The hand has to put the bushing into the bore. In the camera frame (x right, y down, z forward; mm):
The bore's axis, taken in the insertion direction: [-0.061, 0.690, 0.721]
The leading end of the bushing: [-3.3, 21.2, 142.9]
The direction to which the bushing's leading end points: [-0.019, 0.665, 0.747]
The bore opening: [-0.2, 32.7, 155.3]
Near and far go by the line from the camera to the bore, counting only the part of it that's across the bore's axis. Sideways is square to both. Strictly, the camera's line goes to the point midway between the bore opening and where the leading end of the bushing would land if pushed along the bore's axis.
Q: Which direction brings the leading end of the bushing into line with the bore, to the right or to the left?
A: Right
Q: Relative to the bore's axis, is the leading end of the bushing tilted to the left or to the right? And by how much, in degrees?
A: Right, 2.2°
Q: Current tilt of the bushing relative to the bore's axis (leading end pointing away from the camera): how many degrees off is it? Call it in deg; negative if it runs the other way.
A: 2.2
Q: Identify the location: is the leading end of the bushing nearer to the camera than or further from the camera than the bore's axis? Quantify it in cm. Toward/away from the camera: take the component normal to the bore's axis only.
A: Nearer, 0.1 cm
